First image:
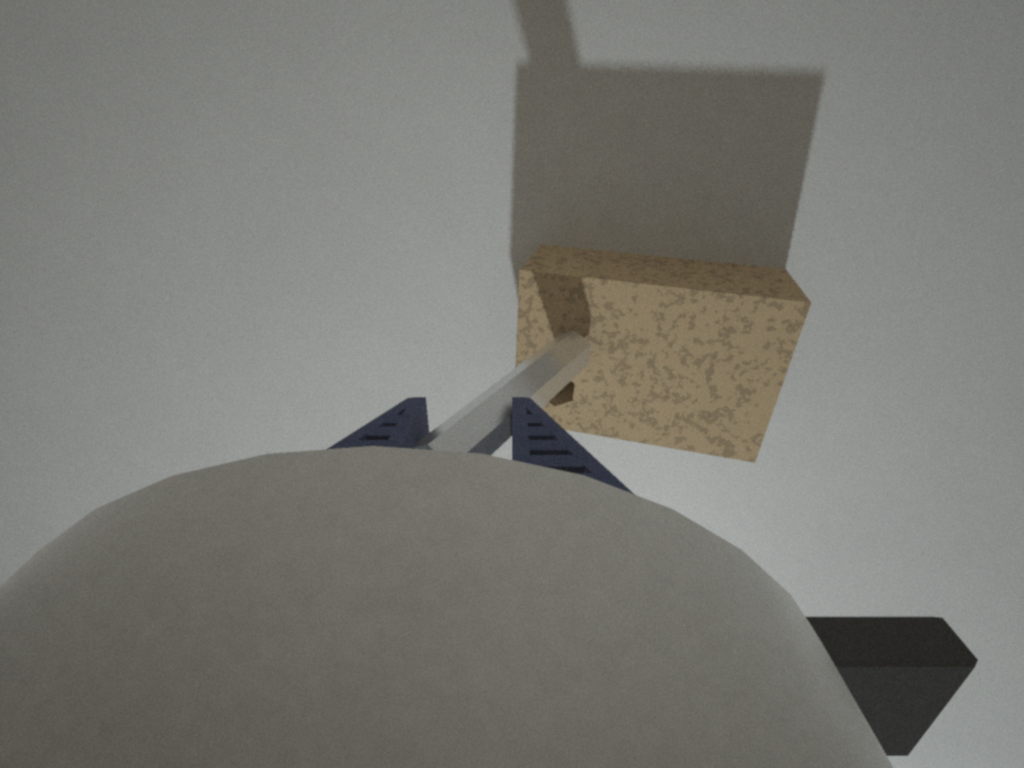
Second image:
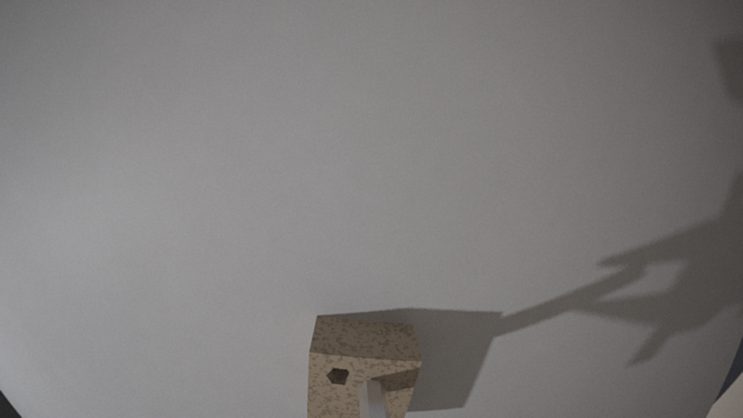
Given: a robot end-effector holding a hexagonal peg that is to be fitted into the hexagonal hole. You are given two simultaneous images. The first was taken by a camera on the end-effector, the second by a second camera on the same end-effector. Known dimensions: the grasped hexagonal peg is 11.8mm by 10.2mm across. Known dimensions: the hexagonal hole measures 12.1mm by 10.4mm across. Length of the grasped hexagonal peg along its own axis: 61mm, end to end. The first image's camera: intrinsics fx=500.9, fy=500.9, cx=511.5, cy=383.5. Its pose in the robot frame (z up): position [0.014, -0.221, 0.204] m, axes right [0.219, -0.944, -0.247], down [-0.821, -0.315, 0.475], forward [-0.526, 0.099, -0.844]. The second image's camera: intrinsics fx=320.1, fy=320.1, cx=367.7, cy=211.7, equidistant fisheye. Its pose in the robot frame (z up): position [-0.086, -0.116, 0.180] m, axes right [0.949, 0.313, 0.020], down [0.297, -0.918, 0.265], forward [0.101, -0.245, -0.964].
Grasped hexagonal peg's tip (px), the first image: x=573, y=349
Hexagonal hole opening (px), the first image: x=556, y=389
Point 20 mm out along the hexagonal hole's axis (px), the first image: x=543, y=425
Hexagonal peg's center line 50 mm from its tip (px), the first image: x=466, y=439
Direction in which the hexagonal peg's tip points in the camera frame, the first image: [0.53, -0.42, 0.74]
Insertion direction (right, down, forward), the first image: [0.25, -0.48, 0.84]
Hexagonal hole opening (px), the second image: x=339, y=376
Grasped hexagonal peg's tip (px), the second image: x=371, y=389
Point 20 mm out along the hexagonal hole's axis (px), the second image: x=336, y=410
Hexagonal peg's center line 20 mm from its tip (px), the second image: x=374, y=413
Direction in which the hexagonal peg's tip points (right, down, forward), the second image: [-0.04, 0.04, 1.00]
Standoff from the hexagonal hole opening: 2.8 mm
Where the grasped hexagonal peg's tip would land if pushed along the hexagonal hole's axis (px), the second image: x=371, y=385
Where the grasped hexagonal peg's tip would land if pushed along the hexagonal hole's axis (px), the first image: x=574, y=345
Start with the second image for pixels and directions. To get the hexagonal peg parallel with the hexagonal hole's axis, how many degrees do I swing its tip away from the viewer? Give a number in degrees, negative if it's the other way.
-18
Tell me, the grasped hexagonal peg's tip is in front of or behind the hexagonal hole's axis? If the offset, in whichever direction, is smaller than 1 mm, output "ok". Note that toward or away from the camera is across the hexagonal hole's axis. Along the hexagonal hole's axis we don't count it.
Behind
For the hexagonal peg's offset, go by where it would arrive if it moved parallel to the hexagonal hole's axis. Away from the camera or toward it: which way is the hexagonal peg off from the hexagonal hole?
away
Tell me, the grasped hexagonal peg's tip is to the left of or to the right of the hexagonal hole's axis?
Right
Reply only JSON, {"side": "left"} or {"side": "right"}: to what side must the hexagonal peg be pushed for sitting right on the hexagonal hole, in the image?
{"side": "left"}
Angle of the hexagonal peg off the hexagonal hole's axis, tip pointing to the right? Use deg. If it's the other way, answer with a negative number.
-1
